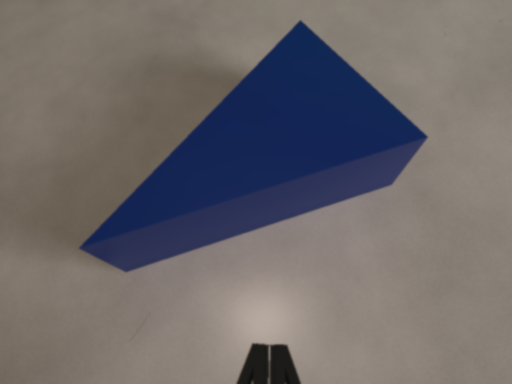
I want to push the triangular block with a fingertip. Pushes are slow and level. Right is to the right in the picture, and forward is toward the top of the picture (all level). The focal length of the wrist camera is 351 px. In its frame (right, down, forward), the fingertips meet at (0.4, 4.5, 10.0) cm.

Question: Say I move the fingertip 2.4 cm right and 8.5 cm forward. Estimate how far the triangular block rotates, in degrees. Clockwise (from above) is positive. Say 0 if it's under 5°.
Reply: -26
